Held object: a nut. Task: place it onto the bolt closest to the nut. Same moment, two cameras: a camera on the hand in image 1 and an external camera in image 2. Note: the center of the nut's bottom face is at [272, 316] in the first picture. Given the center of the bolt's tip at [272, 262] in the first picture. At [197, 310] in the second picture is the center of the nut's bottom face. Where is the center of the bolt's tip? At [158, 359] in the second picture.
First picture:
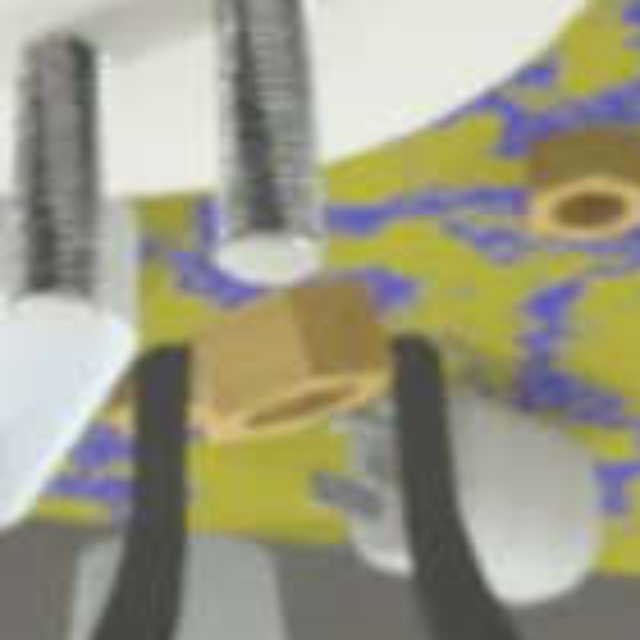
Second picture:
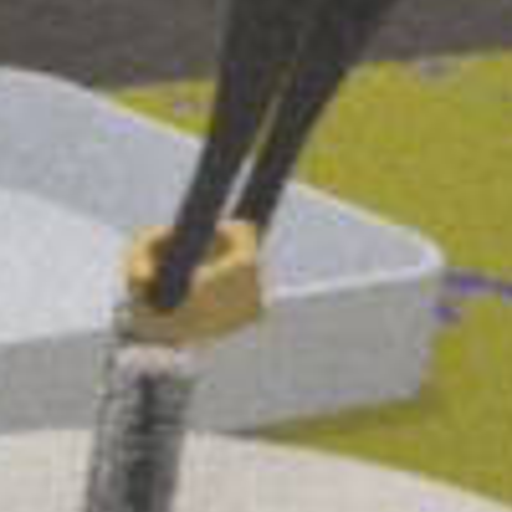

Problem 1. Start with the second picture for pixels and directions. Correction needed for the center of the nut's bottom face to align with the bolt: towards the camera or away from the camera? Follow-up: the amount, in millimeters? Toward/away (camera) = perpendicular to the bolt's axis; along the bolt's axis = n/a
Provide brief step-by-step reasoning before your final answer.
The second picture: leading end at [197, 310], bolt at [158, 359]
The first picture: leading end at [272, 316], bolt at [272, 262]
Let g be the gap along the axis, d the offset away from the second picture's camera, and s the offset to the right in the second picture
s ≈ 3.8 mm
In the second picture it looks 6.6 mm out along the axis: 0.95 g + 0.32 d = 6.6
In the first picture it looks -0.1 mm across the axis (right is positive): -0.94 d - 0.35 s = -0.1
Solving: g = 7.4 mm, d = -1.3 mm
Answer: away, 1.3 mm

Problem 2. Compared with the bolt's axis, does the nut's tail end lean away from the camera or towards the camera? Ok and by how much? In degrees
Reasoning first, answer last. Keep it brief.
If it were straight, the nut would be seen about 72° from end-on
It's seen about 62° from end-on
Its tail end leans 72 - 62 = 10° towards the camera, so its leading end points away from the camera
Answer: towards, 10 degrees

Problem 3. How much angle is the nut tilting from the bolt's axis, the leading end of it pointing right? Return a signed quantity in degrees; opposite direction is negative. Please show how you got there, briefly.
Leading end at [197, 310]
10 mm back along its center line: [187, 237]
If it were straight, that would be at [210, 232]
The difference has a component of 21.6 px left
At about 8.38 px/mm, that's 21.6 / 8.38 = 2.6 mm
Its tail end leans asin(2.6 / 10) = 15° that way, so its leading end points right
Answer: 15

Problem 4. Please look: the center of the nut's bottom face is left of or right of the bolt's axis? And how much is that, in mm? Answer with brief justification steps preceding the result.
Leading end at [197, 310], bolt at [158, 359]
Gap along the axis ≈ 7.4 mm
Pushed straight on, it lands at [188, 367]
Its miss has a component of 31.5 px right
Scale that way ≈ 8.3 px/mm
Offset = 31.5 / 8.3 = 3.8 mm
Answer: right, 3.8 mm
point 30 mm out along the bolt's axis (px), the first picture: [283, 577]
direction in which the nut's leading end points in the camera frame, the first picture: [-0.31, -0.94, 0.16]
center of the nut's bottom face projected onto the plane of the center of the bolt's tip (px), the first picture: [270, 242]
